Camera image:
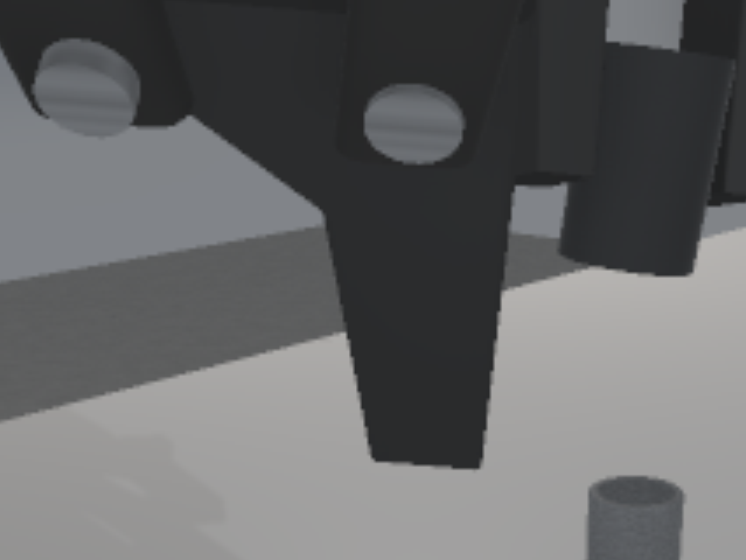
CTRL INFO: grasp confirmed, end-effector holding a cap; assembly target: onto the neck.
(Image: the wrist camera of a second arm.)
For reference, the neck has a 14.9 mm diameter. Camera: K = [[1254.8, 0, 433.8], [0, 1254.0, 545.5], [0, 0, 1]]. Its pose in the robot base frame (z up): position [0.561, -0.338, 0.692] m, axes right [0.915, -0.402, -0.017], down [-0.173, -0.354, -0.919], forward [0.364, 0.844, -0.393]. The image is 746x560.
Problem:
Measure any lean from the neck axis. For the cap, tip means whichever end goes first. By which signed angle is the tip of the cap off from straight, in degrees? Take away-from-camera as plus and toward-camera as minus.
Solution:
-4°
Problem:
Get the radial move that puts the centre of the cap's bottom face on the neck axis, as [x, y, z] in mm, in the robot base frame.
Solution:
[3.6, -0.5, 0.0]
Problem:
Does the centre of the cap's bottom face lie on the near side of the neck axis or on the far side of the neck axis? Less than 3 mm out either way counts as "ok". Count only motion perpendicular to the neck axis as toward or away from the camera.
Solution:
ok
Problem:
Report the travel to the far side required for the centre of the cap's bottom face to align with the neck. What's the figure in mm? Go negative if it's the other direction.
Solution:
+1.5
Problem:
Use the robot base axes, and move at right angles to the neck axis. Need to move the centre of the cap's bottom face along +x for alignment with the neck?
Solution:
yes
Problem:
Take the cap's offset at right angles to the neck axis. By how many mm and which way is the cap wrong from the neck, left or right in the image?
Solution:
3.3 mm left
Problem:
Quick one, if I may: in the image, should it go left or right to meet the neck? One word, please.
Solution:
right
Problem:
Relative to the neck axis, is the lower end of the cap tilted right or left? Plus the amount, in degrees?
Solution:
left, 8°
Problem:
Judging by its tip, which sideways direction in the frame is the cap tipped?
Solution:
Left
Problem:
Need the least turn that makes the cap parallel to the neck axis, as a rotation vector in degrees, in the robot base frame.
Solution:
[-1, -9, 0]
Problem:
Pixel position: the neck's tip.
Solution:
[636, 491]
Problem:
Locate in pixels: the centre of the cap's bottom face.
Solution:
[624, 263]
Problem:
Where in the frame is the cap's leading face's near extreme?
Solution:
[624, 272]
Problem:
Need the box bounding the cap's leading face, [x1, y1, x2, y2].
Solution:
[557, 250, 692, 277]
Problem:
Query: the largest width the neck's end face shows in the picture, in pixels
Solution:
96 px
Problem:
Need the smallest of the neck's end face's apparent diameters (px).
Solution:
33 px
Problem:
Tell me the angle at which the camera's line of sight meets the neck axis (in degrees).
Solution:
69°
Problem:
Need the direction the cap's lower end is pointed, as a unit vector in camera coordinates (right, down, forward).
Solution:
[-0.13, 0.93, 0.35]
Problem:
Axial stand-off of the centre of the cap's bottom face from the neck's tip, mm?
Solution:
35.6 mm
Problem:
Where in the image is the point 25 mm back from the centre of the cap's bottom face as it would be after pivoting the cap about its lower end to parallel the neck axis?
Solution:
[632, 79]
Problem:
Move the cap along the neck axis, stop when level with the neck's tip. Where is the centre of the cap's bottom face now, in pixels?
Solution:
[614, 493]
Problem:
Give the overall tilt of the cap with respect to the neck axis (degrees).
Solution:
9°
